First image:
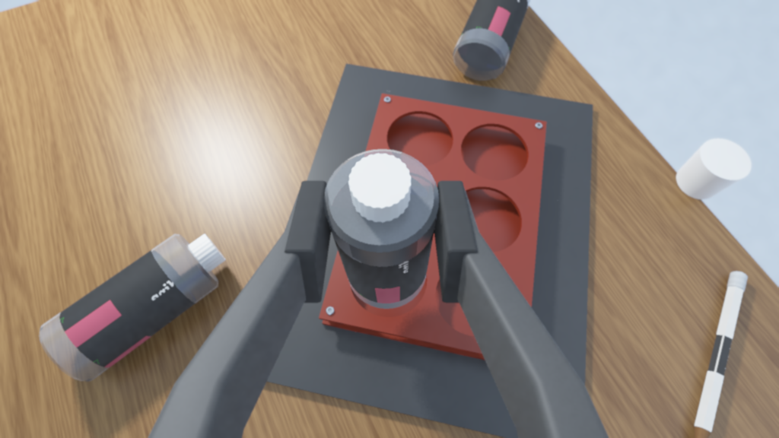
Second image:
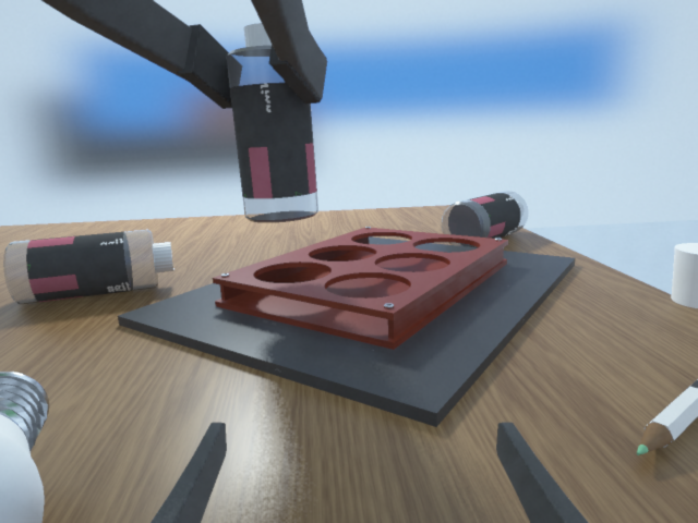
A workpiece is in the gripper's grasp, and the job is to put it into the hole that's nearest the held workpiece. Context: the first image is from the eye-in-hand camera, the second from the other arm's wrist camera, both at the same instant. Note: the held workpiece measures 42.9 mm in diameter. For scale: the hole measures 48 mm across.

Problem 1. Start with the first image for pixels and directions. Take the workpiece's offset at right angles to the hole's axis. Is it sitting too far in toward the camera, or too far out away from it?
Too far in toward the camera
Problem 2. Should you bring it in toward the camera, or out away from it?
Out away from it
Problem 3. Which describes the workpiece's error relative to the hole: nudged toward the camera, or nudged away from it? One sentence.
It's nudged toward the camera.
